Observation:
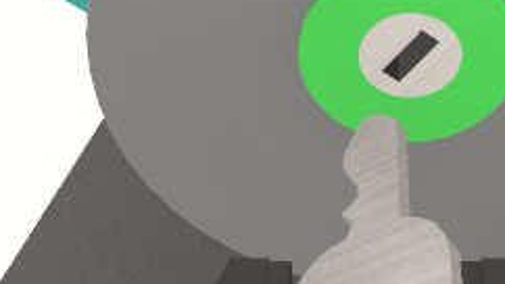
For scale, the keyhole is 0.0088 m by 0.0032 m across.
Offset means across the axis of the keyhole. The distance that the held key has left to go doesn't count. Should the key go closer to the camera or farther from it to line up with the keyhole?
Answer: Closer

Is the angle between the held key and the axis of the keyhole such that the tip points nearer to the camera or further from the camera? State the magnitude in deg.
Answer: 0°

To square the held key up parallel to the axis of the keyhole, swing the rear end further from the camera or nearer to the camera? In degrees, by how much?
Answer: 0°

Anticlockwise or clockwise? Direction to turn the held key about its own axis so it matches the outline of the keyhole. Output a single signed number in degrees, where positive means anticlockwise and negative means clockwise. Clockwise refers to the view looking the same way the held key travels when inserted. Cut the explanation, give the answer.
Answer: 21

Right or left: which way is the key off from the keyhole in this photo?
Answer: It's off to the left.

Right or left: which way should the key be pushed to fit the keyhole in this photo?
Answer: It should be pushed to the right.

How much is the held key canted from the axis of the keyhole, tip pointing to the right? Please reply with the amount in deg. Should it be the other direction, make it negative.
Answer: 0
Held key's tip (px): (374, 123)
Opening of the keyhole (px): (410, 56)
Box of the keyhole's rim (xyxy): [381, 29, 439, 82]
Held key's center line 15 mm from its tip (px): (374, 200)
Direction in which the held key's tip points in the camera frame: [0.00, -0.55, 0.84]
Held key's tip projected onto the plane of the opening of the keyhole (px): (374, 96)
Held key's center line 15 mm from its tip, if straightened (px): (374, 200)
